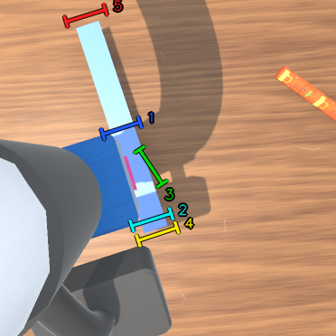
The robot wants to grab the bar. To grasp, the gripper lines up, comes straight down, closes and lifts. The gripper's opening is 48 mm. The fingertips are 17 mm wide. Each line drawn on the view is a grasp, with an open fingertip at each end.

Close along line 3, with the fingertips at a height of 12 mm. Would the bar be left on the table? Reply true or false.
true
